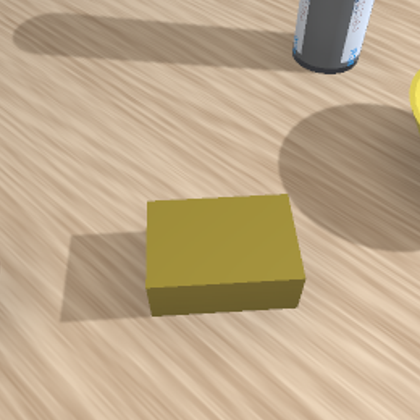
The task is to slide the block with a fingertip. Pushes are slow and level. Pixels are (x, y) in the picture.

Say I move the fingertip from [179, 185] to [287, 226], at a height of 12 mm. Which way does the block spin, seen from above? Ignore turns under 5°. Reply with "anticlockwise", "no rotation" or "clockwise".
clockwise
